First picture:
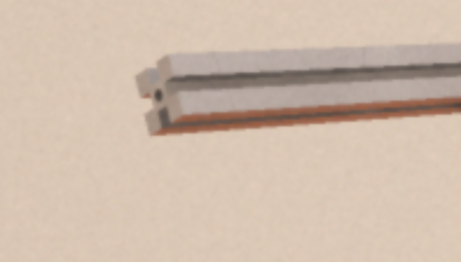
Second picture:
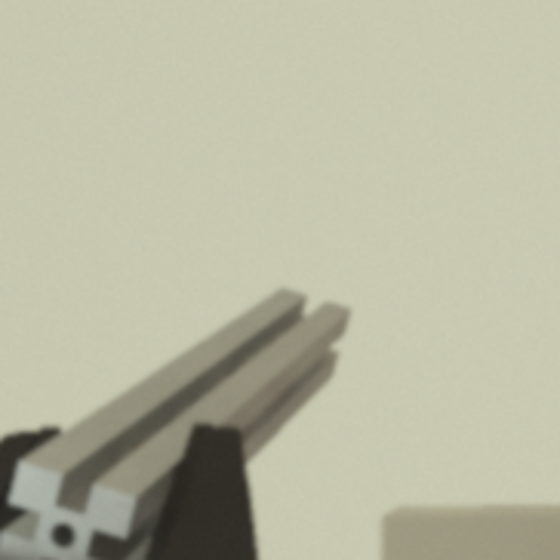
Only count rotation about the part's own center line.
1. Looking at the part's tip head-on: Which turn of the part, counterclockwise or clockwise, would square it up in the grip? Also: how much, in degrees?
clockwise, 18°
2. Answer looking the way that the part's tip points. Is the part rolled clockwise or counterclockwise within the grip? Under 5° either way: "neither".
clockwise
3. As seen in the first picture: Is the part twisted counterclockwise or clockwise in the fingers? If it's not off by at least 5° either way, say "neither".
counterclockwise
